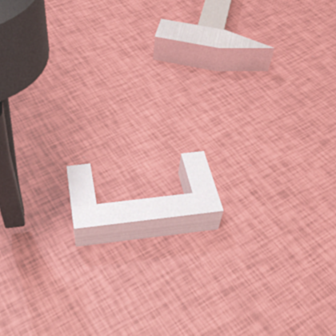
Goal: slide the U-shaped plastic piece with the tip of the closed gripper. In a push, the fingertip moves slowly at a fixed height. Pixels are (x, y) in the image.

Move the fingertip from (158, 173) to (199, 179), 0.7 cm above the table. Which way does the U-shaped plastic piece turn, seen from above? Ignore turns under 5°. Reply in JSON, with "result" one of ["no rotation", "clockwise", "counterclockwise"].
{"result": "clockwise"}
